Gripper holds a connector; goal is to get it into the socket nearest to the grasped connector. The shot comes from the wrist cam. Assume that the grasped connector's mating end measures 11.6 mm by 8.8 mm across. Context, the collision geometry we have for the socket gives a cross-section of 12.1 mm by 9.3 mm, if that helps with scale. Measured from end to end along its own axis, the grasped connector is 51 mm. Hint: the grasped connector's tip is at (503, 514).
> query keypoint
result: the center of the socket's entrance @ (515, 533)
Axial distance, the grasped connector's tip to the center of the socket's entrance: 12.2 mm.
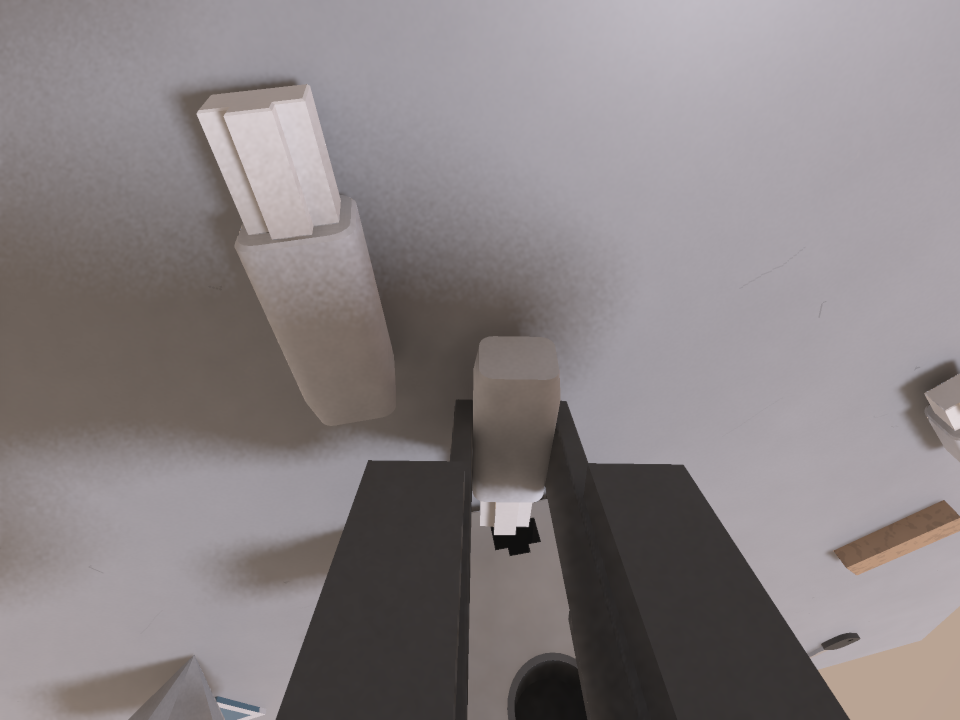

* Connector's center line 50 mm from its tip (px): (517, 361)
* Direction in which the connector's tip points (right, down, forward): [-0.02, 0.75, 0.66]
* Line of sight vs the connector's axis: 31°
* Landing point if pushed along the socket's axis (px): (503, 538)
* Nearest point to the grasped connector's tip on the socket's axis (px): (516, 509)
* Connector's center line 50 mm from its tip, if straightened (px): (504, 366)
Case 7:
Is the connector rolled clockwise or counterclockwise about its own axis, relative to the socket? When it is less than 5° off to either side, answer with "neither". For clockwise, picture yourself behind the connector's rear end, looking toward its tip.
Clockwise
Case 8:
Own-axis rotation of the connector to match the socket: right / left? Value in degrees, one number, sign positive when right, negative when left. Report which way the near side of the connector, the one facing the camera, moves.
+10
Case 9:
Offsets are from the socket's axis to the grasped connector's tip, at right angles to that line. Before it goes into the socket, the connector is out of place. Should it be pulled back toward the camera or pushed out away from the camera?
Pushed out
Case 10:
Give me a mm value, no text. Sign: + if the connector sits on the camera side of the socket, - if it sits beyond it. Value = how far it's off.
1.6
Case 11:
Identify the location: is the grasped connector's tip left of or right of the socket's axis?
Left
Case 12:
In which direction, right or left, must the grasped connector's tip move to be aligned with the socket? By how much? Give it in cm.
Right, 0.30 cm
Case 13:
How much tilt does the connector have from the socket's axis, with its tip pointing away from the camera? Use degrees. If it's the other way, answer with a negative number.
-2
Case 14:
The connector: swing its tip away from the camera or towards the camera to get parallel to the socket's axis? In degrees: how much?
Away, 2°
